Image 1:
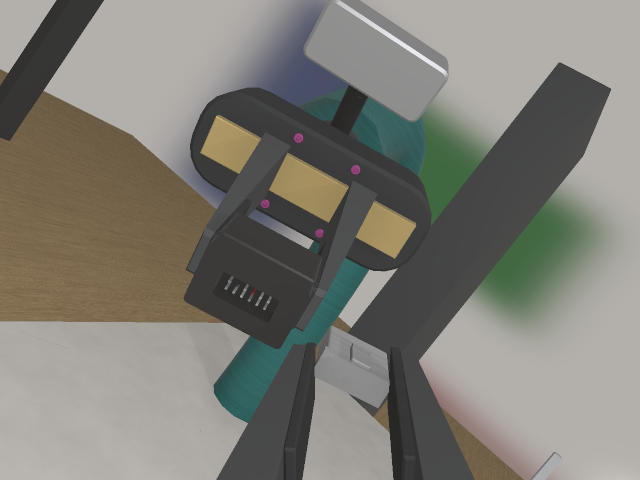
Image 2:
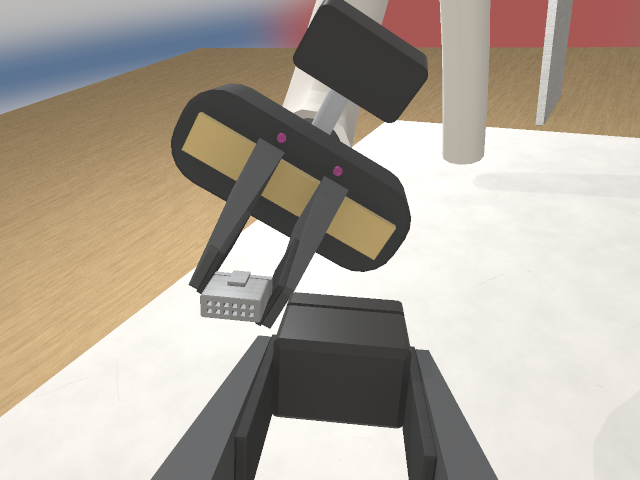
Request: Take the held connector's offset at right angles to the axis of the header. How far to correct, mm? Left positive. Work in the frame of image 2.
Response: -33 mm

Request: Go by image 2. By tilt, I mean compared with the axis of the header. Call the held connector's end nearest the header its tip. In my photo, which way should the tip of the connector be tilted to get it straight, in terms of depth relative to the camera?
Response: Toward the camera
